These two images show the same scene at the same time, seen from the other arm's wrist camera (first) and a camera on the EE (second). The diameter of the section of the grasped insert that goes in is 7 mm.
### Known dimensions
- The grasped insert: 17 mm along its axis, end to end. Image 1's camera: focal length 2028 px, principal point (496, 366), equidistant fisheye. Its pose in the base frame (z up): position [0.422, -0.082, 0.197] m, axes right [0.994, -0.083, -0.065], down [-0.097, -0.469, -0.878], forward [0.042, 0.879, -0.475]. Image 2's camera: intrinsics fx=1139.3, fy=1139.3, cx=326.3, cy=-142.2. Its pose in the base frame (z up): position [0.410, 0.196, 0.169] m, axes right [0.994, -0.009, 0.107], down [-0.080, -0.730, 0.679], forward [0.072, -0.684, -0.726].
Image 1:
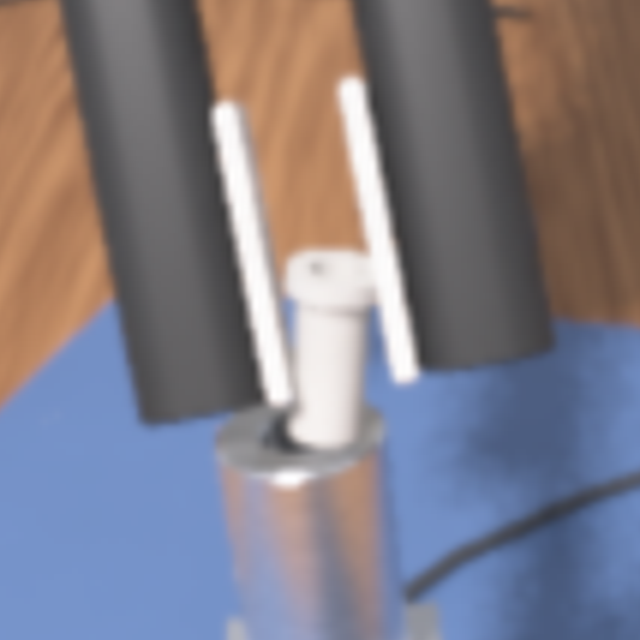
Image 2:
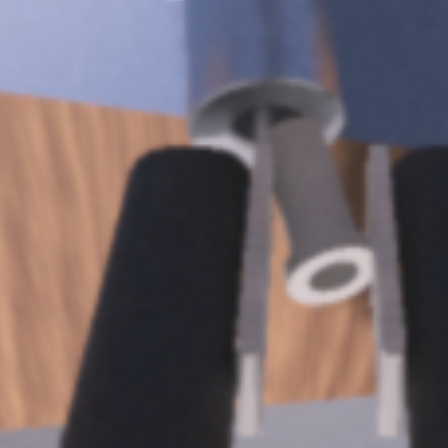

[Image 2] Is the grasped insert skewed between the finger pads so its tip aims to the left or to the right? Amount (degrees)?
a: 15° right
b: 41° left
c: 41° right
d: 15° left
d

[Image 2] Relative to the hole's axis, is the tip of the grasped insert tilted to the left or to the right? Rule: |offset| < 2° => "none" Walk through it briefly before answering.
Tip at (291, 138)
10 mm back along its center line: (315, 216)
If it were straight, that would be at (300, 222)
The difference has a component of 16.0 px to the right
At about 9.77 px/mm, that's 16.0 / 9.77 = 1.6 mm
Its back end leans asin(1.6 / 10) = 9° that way, so its tip points to the left
Answer: left

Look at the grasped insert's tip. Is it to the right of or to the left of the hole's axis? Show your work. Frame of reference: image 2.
Tip at (291, 138), hole at (266, 127)
Gap along the axis ≈ 0.7 mm
Pushed straight in, it lands at (291, 132)
Its miss has a component of 24.2 px to the right
Scale that way ≈ 9.2 px/mm
Offset = 24.2 / 9.2 = 2.6 mm
Answer: right

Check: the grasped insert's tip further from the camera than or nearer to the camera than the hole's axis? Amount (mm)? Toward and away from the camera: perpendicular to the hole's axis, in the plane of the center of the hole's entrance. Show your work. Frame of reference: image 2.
Image 2: tip at (291, 138), hole at (266, 127)
Image 1: tip at (325, 429), hole at (299, 431)
Let g be the gap along the axis, d the offset away from image 2's camera, and s the offset to the right in image 2
s ≈ 2.6 mm
In image 2 it looks 1.4 mm out along the axis: 0.83 g + 0.56 d - 0.01 s = 1.4
In image 1 it looks -0.1 mm out along the axis: 0.87 g - 0.49 d - 0.03 s = -0.1
Solving: g = 0.8 mm, d = 1.4 mm
Answer: further, 1.4 mm
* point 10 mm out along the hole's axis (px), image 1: (288, 341)
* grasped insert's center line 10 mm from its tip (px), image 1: (331, 335)
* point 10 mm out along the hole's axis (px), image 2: (273, 211)
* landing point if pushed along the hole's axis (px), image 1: (326, 435)
